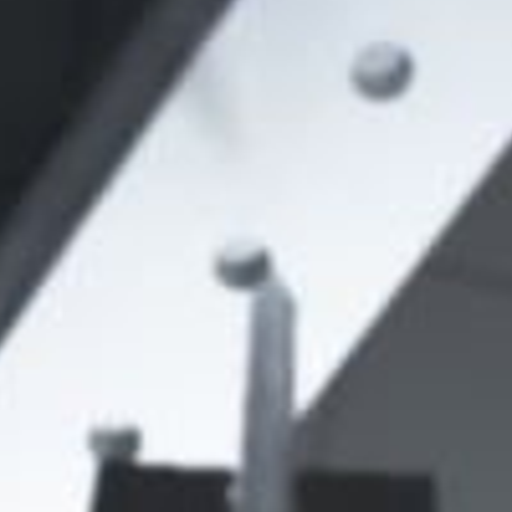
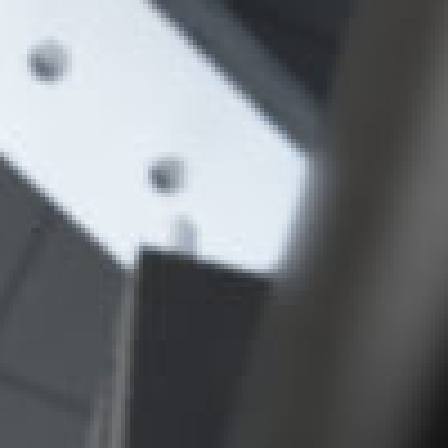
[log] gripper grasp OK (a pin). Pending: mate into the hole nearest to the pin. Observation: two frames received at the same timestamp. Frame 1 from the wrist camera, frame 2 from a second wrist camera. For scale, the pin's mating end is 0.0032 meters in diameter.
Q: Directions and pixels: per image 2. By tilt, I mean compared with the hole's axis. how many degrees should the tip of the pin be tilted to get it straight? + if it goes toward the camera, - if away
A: +7°

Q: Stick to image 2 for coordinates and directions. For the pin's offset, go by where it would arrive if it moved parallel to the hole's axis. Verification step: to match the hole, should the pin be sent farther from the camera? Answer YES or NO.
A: NO

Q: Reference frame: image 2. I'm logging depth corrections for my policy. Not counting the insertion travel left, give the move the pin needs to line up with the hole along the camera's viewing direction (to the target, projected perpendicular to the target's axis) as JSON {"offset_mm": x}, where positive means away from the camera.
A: {"offset_mm": -2.1}

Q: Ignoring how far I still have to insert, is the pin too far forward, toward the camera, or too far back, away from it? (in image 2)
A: It's too far back.

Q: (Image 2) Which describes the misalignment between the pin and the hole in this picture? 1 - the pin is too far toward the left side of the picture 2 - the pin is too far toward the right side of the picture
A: 2
